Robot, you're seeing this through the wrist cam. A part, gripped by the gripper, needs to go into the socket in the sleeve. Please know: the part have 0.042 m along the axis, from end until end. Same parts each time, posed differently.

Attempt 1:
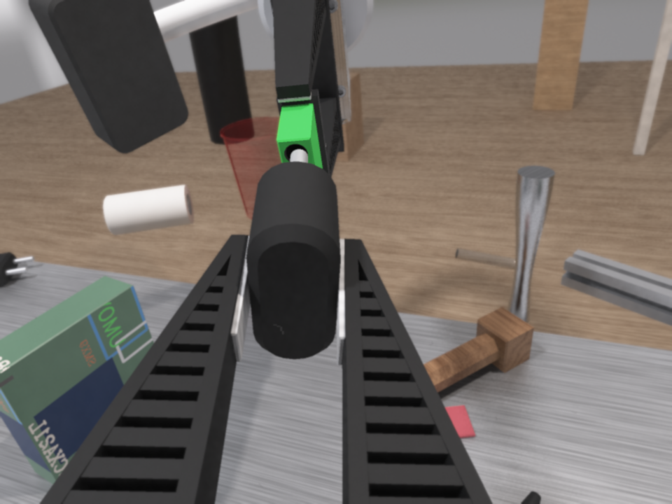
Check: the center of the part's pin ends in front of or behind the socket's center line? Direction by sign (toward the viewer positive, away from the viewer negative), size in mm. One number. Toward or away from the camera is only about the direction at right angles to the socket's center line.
3.1

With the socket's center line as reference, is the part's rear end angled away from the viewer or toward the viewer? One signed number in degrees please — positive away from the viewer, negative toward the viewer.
-5
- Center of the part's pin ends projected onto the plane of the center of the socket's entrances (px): (300, 173)

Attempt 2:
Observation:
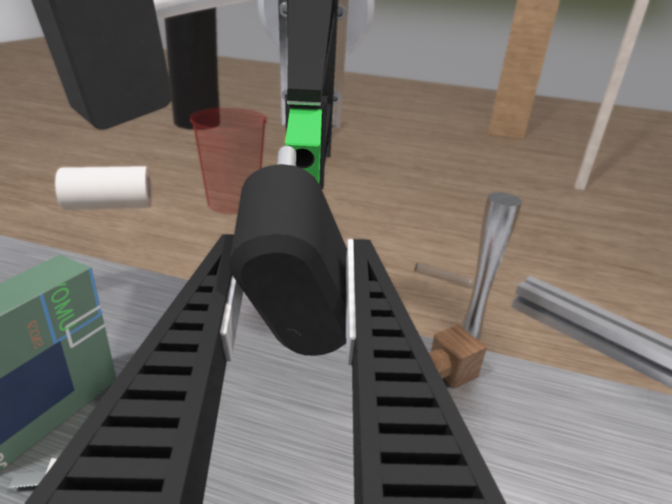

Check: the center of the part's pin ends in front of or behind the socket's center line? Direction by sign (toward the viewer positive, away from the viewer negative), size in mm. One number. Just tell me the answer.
5.3

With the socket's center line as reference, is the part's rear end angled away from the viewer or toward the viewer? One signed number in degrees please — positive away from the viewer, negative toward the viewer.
-1
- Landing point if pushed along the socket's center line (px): (301, 171)

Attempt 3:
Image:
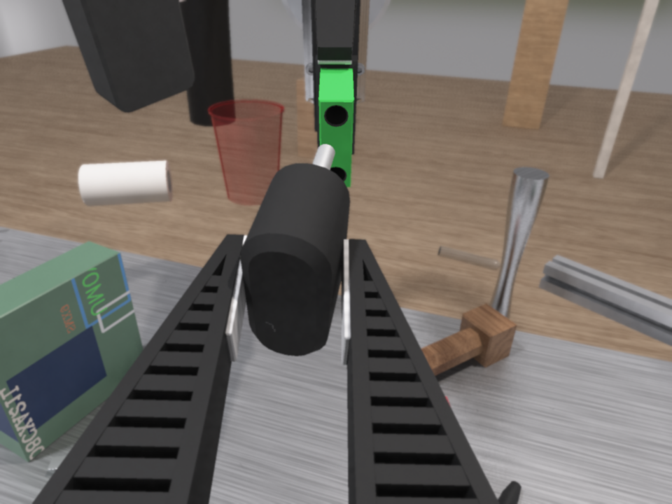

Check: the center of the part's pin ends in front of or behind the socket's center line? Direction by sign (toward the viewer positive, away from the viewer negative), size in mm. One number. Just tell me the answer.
-2.9

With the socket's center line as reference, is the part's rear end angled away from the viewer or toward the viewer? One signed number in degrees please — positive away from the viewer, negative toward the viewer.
0
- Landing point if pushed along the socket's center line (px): (326, 156)
